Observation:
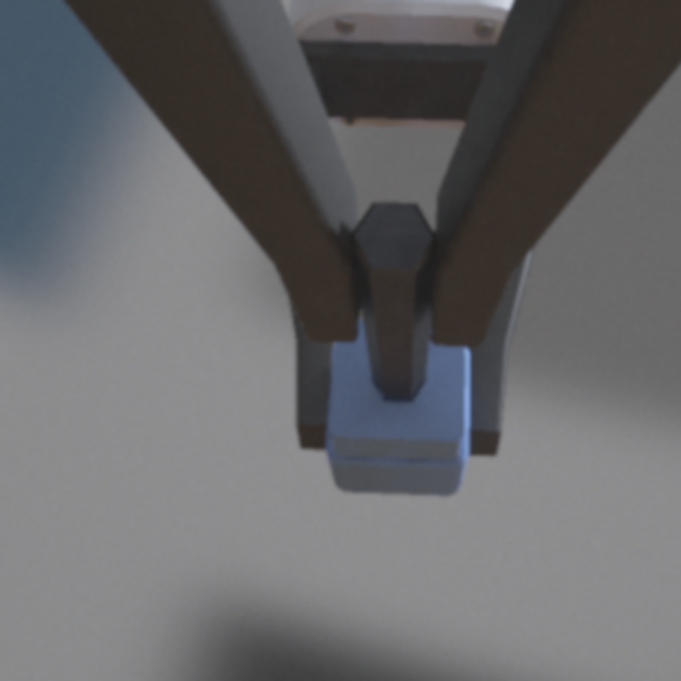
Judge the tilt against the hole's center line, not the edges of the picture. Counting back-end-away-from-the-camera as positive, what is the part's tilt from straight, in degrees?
-7 degrees
